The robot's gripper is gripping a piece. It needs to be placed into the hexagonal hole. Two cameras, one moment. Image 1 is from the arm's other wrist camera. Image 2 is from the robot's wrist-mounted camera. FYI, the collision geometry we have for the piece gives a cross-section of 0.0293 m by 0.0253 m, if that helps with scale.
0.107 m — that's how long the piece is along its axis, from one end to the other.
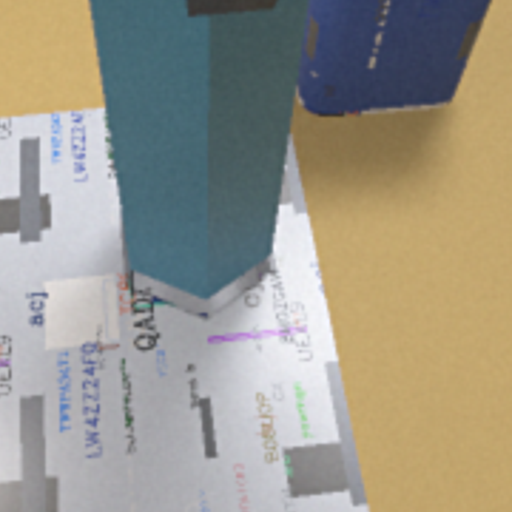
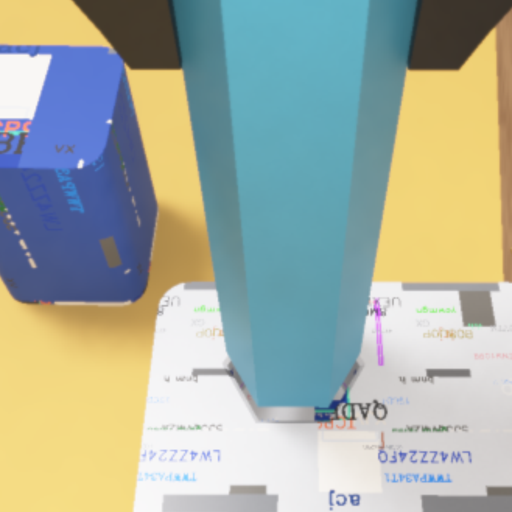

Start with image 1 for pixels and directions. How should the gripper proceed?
It's lined up and straight, so push it straight in.
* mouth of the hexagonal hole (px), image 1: (196, 239)
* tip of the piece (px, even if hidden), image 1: (196, 228)
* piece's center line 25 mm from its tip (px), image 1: (196, 156)
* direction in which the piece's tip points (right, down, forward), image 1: [0.01, 0.57, 0.82]
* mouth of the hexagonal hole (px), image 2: (293, 364)
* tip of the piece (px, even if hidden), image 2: (293, 354)
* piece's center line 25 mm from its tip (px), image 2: (293, 295)
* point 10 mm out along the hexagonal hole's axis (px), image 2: (293, 343)
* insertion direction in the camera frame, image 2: [0.01, 0.57, 0.82]
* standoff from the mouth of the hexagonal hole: 0.0044 m
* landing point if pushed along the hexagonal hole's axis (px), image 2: (293, 363)
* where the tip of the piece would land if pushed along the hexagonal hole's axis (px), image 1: (196, 239)
